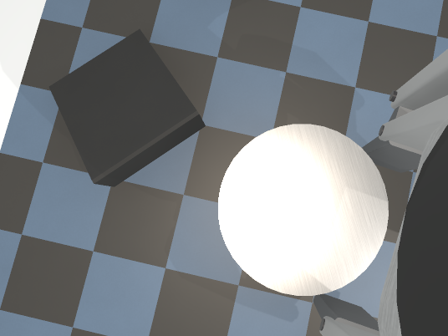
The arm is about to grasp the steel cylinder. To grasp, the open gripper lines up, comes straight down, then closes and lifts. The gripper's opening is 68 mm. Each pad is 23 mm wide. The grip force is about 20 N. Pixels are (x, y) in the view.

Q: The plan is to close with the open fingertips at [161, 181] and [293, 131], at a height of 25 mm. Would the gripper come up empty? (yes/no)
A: yes
